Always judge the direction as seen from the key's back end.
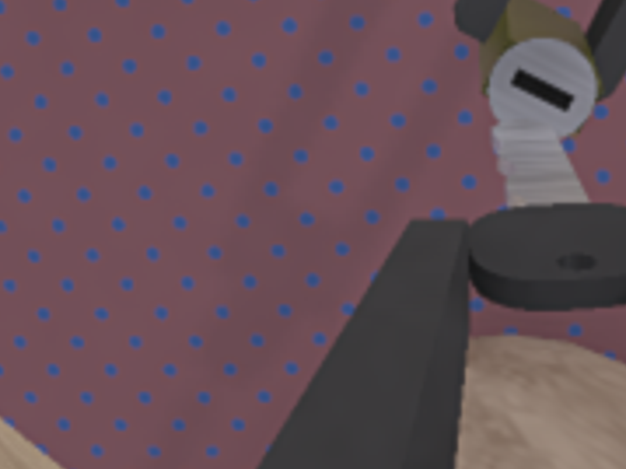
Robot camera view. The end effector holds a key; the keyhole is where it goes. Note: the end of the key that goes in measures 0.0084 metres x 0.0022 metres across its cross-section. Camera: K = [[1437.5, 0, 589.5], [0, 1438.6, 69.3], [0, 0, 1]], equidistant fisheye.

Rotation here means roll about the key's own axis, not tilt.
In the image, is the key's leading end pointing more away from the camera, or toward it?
away
